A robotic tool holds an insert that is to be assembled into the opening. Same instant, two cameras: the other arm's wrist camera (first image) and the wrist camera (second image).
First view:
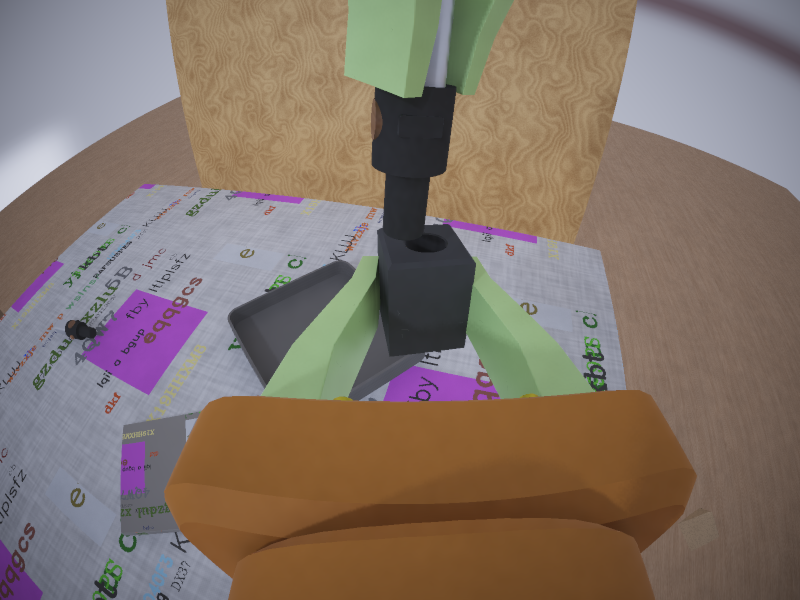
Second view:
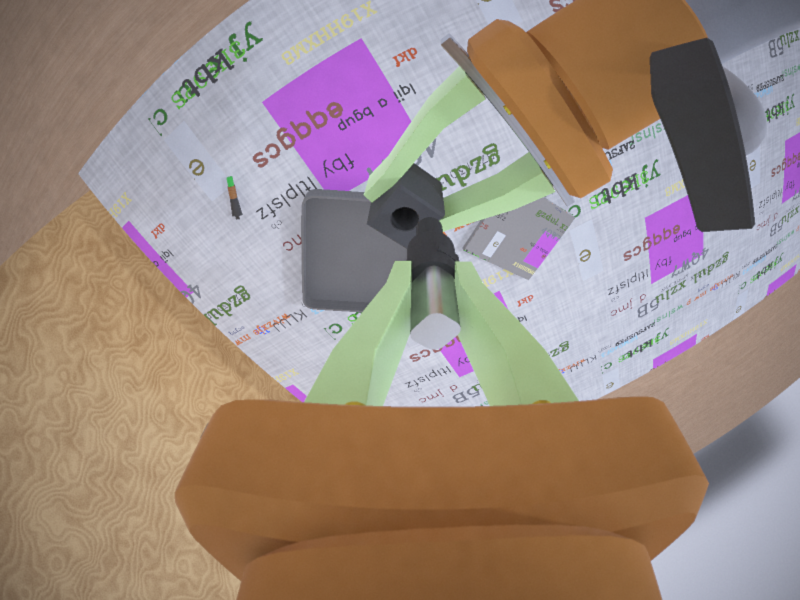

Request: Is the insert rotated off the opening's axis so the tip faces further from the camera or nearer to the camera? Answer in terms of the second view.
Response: further
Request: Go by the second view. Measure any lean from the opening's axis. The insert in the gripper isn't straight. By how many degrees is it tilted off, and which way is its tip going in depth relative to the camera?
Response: 5°, tip away from the camera
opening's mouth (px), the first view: [425, 242]
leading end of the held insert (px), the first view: [403, 230]
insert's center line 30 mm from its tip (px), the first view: [411, 137]
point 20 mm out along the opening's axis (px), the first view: [427, 187]
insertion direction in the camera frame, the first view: [-0.01, 0.83, 0.56]
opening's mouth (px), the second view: [404, 219]
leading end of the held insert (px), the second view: [429, 228]
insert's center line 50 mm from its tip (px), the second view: [433, 290]
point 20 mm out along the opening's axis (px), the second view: [403, 242]
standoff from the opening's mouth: 9.0 mm
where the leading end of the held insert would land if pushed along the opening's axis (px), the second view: [429, 218]
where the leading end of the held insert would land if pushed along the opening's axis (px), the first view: [402, 255]
